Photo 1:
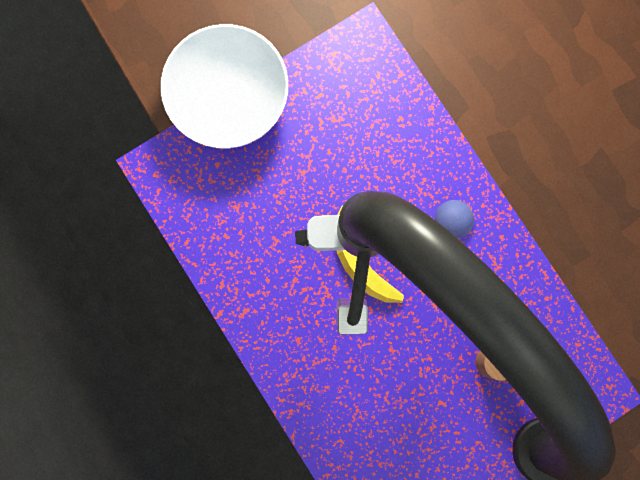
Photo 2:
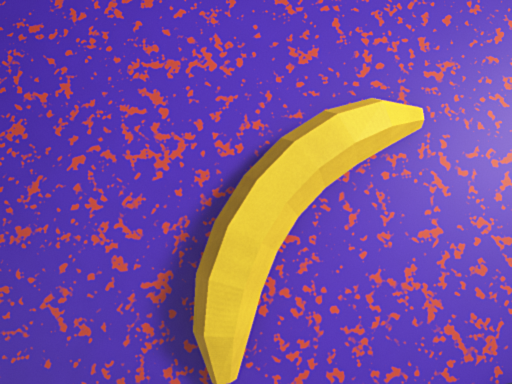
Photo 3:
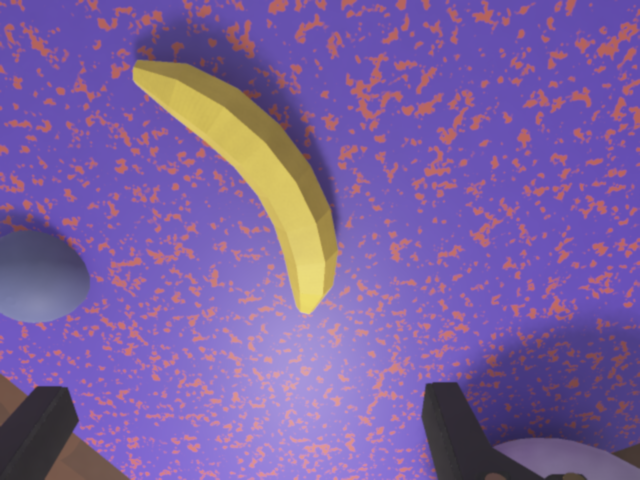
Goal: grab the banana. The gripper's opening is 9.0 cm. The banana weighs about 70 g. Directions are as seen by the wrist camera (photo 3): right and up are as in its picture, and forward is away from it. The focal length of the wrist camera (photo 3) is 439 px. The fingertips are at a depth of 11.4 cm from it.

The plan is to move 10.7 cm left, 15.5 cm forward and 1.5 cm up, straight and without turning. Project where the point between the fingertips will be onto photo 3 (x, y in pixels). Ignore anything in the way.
[115, 283]

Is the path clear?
No

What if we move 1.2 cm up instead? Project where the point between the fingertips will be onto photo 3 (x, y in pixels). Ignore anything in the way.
[249, 356]

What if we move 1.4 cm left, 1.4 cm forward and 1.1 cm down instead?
[210, 422]

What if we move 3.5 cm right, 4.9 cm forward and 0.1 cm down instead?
[364, 355]
